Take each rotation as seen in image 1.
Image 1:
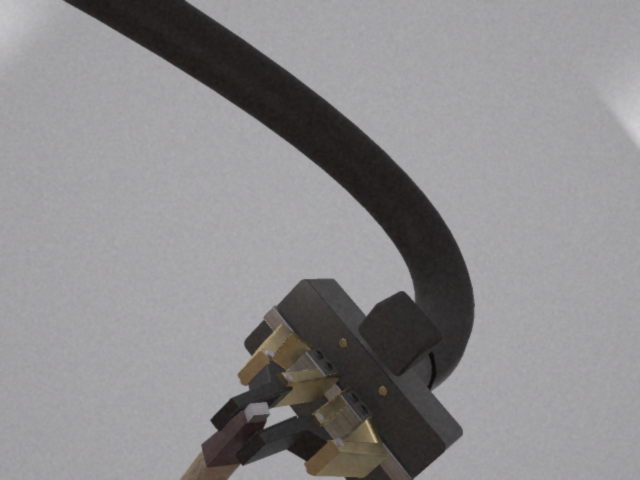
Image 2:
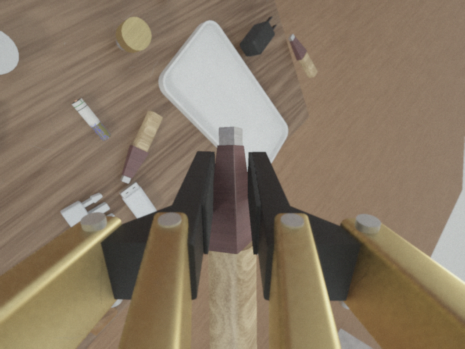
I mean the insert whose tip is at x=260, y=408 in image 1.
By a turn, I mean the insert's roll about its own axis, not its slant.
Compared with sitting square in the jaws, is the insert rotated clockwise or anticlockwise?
Clockwise

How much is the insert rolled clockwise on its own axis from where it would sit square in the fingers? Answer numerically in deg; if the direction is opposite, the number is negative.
+21.9
